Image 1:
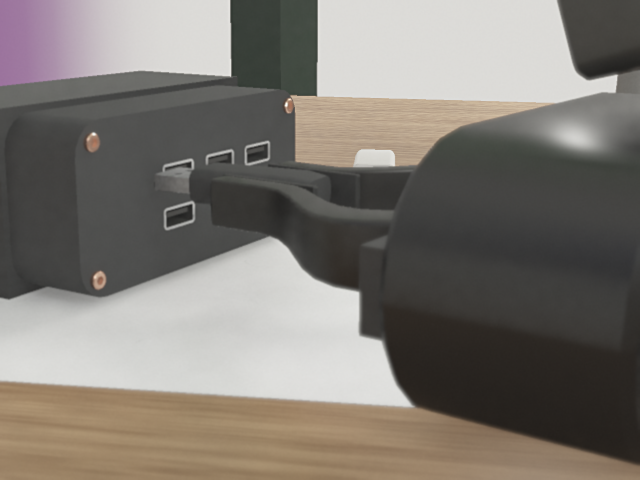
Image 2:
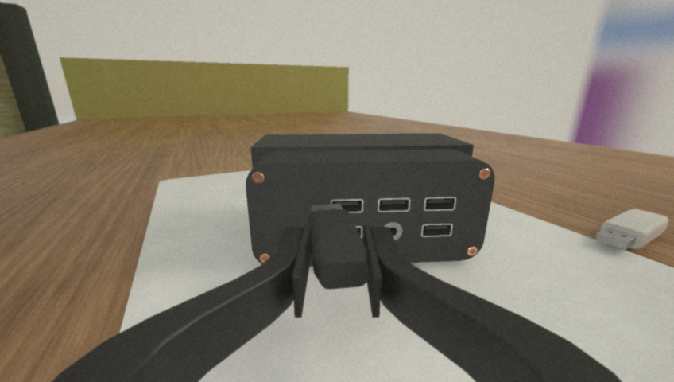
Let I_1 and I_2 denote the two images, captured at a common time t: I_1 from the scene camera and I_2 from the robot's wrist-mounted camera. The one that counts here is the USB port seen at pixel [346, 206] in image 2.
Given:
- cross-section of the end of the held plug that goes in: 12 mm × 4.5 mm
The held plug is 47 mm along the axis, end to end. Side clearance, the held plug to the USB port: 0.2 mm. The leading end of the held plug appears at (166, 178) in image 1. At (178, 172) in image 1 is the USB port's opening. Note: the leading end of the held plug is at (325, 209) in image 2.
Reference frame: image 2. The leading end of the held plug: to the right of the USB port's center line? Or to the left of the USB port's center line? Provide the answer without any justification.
Left

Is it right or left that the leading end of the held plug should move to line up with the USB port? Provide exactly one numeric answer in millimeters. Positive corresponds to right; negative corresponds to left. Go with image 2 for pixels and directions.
+8.7

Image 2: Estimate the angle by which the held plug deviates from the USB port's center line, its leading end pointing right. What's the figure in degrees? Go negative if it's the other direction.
-4

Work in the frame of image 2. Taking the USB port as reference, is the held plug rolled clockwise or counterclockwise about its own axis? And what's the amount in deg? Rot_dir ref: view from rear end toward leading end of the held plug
0°
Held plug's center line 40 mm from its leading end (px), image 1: (296, 191)
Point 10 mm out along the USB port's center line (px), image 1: (207, 176)
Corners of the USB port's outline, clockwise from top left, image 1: (164, 167), (191, 160), (192, 177), (164, 184)
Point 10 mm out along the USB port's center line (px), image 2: (349, 215)
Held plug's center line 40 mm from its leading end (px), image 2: (340, 261)
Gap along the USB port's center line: 2.9 mm
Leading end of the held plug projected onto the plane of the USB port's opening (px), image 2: (325, 206)
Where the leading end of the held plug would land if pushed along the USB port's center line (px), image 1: (158, 177)

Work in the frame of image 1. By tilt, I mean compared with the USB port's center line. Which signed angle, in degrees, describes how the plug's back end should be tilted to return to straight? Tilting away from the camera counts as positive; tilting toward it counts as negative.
-4°

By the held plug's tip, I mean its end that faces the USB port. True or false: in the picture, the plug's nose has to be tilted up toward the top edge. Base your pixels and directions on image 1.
True

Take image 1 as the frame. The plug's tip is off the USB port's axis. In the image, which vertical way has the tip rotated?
Down
